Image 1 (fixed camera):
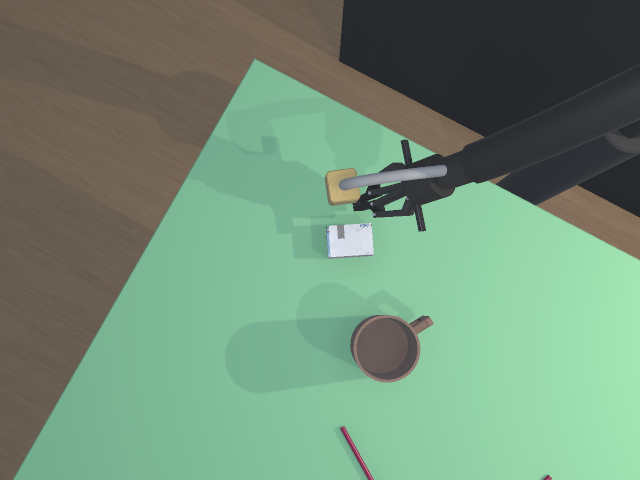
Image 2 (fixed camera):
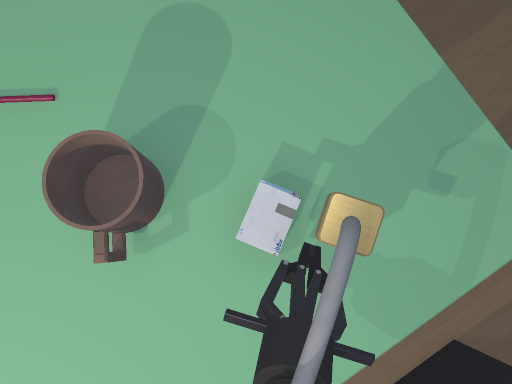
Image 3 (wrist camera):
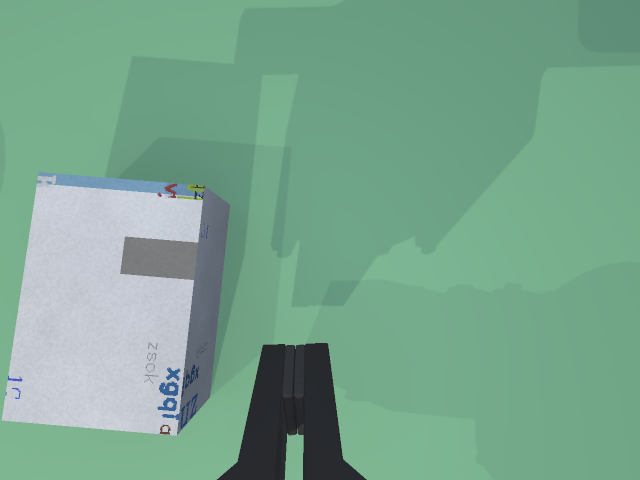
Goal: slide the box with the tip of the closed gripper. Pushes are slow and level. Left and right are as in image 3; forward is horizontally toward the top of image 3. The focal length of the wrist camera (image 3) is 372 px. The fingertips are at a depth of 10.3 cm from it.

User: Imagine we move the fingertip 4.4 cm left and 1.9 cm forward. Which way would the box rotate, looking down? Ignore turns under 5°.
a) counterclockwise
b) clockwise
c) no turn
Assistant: c

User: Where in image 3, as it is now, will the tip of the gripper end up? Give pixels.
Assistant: (140, 296)
